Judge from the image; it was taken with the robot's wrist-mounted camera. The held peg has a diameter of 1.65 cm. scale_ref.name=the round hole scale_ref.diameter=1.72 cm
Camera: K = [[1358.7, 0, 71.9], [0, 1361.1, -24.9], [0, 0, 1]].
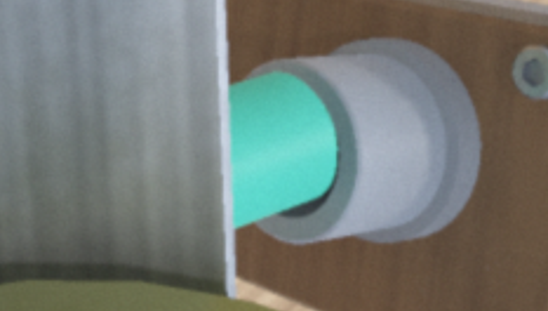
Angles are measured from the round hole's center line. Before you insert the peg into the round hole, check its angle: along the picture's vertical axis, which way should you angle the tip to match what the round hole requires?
Down
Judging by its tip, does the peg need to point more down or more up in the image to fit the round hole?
down
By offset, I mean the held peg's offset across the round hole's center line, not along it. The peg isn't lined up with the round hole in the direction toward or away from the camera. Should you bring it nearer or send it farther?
Farther
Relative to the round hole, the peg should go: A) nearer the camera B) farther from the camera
B
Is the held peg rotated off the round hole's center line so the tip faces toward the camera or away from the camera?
toward
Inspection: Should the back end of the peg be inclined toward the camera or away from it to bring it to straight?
The back end should be inclined 9° toward the camera.
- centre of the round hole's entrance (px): (287, 151)
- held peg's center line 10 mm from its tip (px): (237, 153)
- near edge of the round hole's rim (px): (338, 145)
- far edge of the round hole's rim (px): (239, 156)
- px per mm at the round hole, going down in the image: 7.8
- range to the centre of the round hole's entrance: 17.9 cm
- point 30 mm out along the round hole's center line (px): (111, 172)
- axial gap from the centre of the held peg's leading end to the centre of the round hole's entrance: 1.7 mm
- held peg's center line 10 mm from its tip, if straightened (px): (243, 139)
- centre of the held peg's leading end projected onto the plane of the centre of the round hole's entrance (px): (307, 132)
